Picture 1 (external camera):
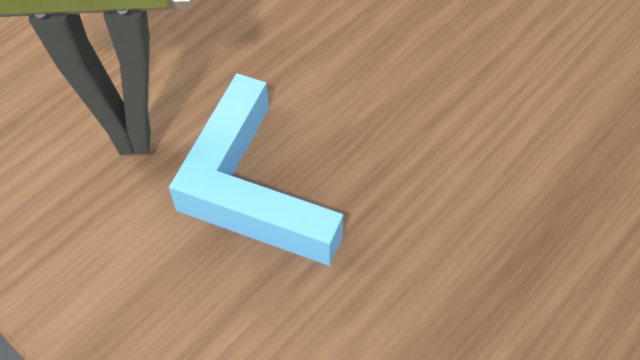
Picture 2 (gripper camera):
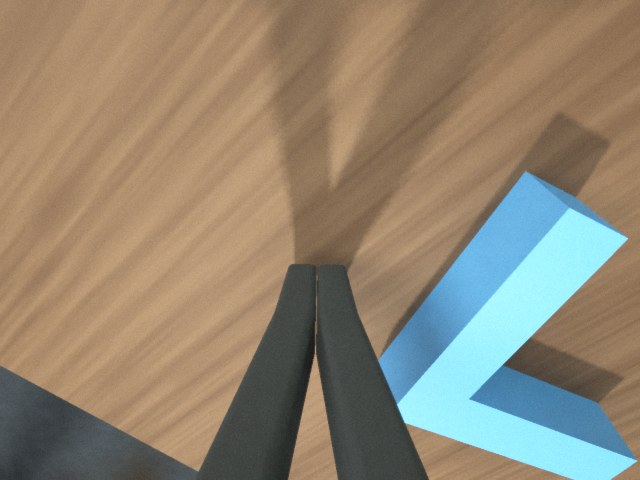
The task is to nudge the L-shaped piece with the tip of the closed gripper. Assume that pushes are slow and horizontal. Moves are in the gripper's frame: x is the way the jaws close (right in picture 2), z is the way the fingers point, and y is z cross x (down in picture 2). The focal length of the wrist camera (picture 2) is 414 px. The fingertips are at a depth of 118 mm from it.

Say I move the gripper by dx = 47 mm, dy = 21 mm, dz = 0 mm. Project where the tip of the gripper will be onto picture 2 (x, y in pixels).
[465, 344]

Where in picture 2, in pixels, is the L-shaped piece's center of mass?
[500, 365]

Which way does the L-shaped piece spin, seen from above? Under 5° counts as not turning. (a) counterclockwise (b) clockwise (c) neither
c
